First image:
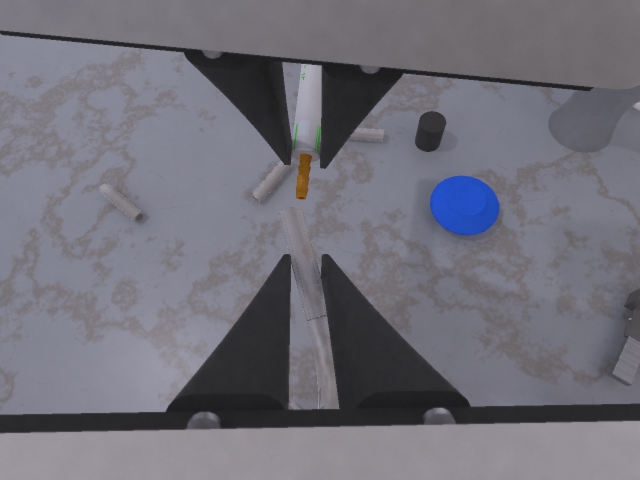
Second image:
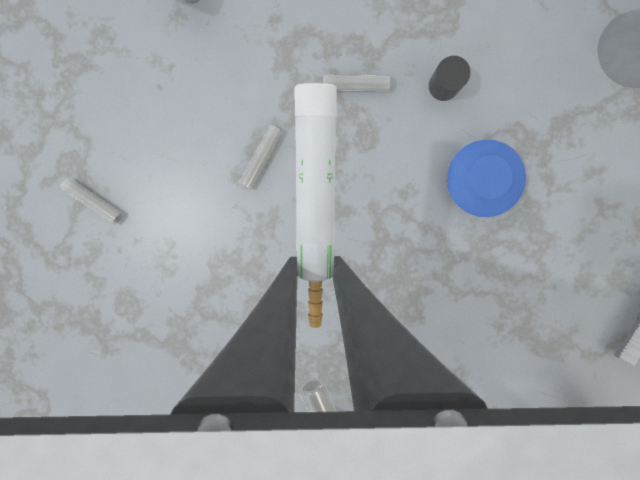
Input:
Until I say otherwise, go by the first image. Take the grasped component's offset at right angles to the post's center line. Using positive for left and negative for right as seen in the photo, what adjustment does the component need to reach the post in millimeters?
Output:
-3.4 mm
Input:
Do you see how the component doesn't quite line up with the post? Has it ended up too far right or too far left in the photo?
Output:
It's ended up too far left.
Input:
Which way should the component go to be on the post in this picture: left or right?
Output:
right
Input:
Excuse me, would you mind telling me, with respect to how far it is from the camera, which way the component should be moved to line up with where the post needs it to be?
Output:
Farther from the camera
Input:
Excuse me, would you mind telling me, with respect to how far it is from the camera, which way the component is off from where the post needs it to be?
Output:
Too near the camera
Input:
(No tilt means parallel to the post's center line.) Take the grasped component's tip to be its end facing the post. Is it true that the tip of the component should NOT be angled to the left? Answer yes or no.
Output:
yes
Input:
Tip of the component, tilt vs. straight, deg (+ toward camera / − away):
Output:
-1.9°
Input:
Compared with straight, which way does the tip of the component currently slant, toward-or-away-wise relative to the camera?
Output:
Away from the camera
